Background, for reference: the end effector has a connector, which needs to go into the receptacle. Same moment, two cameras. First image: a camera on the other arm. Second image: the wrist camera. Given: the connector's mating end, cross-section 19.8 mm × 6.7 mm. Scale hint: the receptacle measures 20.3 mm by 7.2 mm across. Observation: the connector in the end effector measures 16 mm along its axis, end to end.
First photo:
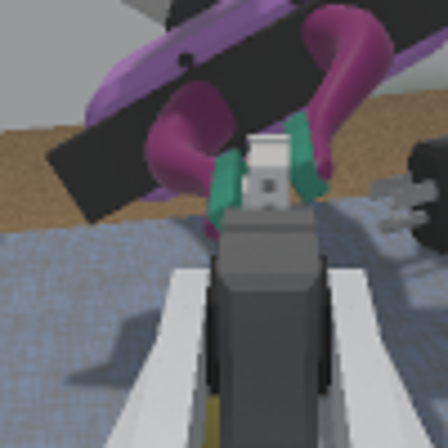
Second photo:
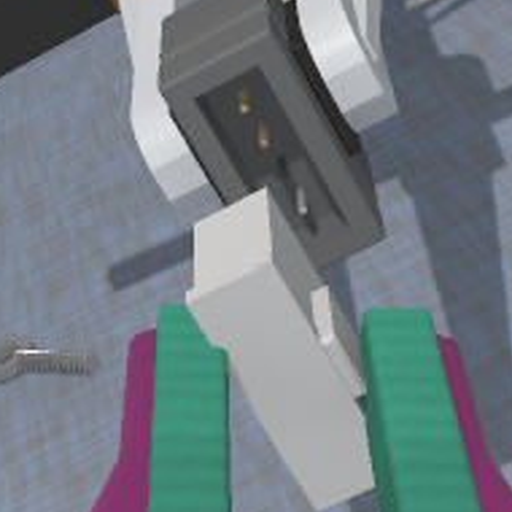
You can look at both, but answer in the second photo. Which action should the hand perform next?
It's lined up and straight, so guide it straight in.
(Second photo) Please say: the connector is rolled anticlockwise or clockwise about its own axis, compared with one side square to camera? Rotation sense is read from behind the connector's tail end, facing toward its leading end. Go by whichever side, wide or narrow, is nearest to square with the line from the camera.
anticlockwise
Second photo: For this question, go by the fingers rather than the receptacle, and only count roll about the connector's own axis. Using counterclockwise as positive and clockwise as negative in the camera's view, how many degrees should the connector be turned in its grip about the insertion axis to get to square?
-30°
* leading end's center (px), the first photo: [269, 221]
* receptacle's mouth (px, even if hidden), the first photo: [268, 290]
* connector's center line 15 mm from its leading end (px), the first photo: [269, 191]
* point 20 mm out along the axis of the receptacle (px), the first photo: [268, 238]
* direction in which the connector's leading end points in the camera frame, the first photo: [0.00, 0.20, -0.98]
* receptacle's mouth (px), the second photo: [274, 166]
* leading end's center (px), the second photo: [286, 297]
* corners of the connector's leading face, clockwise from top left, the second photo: [194, 221], [266, 185], [374, 369], [304, 401]
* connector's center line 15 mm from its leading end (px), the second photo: [295, 388]
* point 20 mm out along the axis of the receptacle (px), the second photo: [282, 254]
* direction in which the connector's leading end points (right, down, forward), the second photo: [0.03, -0.47, 0.88]
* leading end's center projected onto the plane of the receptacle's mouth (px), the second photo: [274, 167]
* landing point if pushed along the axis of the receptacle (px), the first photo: [269, 291]
